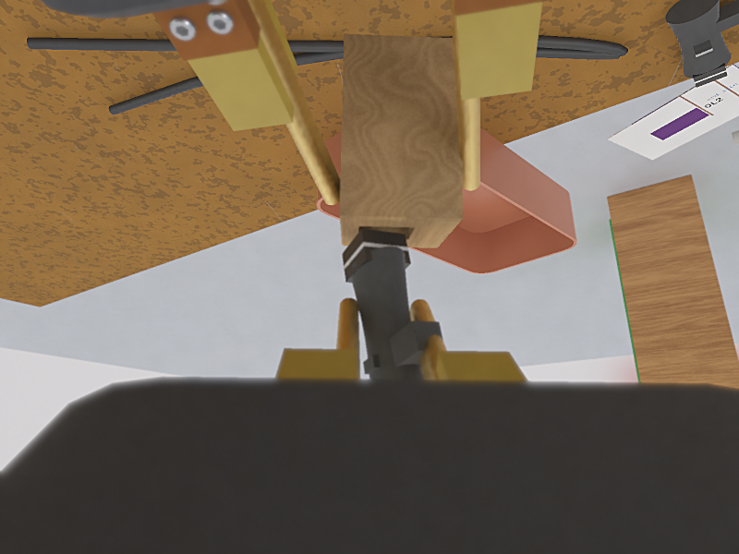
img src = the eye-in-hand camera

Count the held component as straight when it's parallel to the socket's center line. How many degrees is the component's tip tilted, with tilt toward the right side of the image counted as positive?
-9°

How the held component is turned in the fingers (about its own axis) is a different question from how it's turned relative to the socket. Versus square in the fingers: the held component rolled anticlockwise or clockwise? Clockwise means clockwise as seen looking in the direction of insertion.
clockwise

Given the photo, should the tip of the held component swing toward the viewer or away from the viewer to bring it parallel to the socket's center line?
toward

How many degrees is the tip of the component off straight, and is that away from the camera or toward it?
18°, away from the camera

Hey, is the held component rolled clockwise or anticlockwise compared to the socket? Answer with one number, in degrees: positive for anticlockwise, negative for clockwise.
-24

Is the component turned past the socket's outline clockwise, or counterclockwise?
clockwise
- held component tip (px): (372, 242)
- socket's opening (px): (384, 233)
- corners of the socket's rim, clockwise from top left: (358, 226), (414, 227), (408, 239), (357, 238)
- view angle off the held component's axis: 61°
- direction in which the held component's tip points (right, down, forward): [-0.14, -0.89, 0.44]
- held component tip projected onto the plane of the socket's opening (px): (372, 232)
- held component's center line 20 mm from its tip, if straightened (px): (371, 304)
